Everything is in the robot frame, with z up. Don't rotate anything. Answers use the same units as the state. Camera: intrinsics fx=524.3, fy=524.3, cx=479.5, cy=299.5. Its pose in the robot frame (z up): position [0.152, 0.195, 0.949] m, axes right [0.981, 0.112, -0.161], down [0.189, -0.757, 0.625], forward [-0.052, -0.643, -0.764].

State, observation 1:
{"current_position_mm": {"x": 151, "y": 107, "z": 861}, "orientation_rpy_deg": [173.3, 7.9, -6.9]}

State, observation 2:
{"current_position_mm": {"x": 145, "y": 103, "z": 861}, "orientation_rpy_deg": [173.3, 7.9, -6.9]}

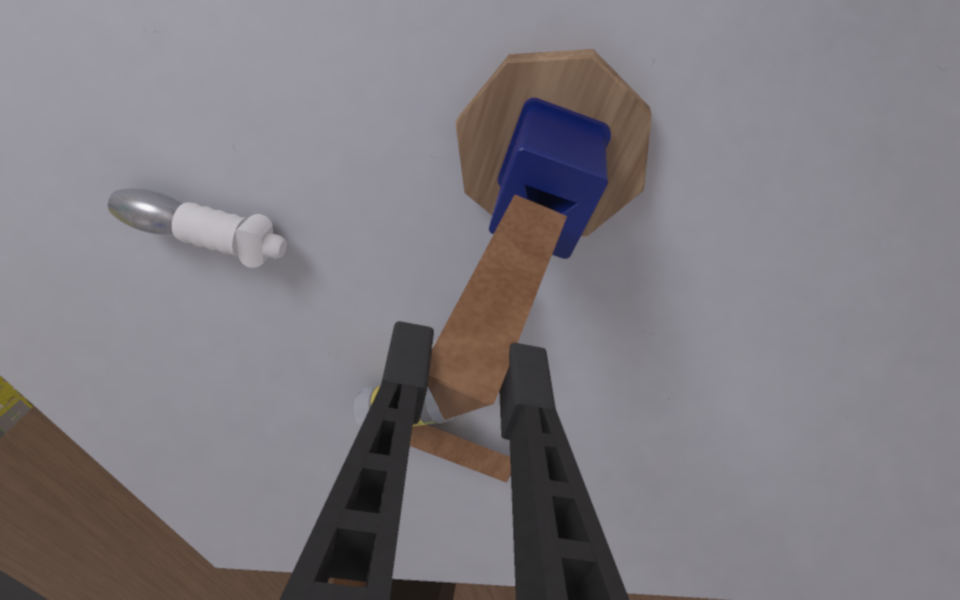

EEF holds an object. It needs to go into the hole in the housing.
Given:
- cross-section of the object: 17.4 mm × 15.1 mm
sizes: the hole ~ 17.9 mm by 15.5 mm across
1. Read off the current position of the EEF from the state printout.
{"x": 145, "y": 103, "z": 861}
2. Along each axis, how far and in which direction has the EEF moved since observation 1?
{"x": -6, "y": -4, "z": 0}
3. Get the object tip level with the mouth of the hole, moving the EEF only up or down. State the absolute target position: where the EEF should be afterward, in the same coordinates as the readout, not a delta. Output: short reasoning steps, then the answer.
Now at {"x": 145, "y": 103, "z": 861}
Move by {"x": 0, "y": 0, "z": -7}
x: 145 + 0 = 145
y: 103 + 0 = 103
z: 861 - 7 = 854
Final answer: {"x": 145, "y": 103, "z": 854}
